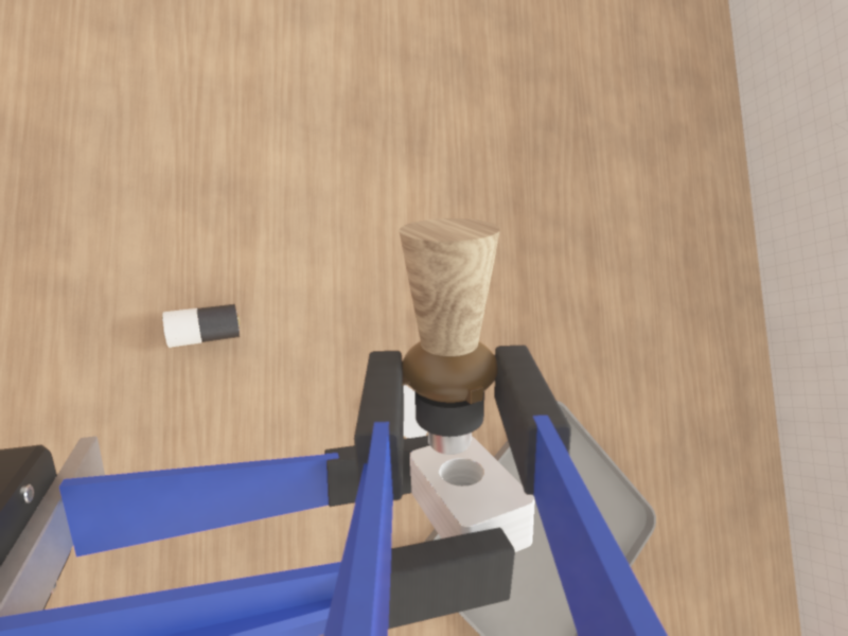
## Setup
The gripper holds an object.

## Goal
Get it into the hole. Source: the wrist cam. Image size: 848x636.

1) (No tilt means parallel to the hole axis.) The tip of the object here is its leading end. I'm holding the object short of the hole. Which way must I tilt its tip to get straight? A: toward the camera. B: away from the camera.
A
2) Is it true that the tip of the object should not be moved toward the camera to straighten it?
No
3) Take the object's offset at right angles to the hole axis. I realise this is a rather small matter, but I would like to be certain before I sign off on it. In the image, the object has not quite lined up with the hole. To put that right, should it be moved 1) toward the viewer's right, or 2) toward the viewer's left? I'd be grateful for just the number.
1
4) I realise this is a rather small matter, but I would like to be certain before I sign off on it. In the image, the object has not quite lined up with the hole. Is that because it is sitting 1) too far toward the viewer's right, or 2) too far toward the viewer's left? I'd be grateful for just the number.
2
